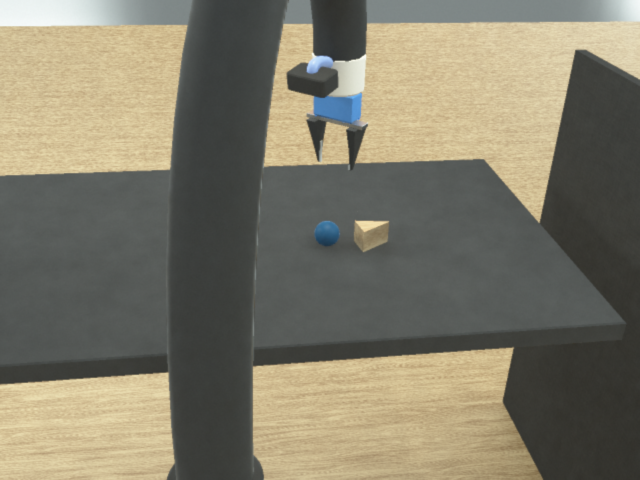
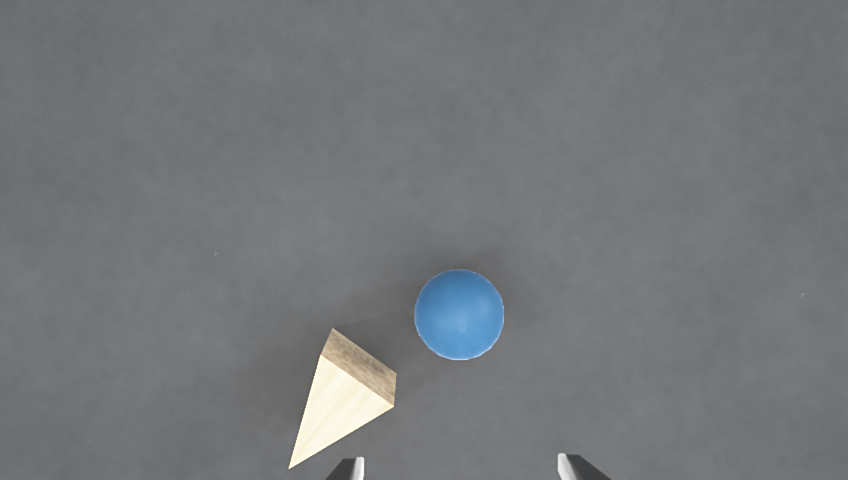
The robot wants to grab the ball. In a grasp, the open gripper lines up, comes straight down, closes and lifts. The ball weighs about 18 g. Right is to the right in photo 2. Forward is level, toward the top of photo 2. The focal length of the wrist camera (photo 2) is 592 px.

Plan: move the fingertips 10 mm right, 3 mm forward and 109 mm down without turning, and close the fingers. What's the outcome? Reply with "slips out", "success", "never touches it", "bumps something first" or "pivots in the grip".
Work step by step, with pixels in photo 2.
Open fingertips: (409, 318) and (520, 316)
Their height above the table: 23 mm
Way in: clear.
The fingers overlap it by 16 mm from their tips.
Width at the pads: 36 mm
Once gripped, the pads press on it about 10° from head-on.
Weight: about 18 g
Center of mass: (459, 314), 0 mm horizontally from the middle of where it's gripped
The pads can hold that.
Answer: success

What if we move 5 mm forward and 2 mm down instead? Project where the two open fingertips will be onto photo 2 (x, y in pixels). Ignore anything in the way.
(364, 442) and (556, 438)

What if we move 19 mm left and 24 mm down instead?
(302, 419) and (469, 416)

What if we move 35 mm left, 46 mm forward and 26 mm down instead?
(241, 258) and (414, 256)
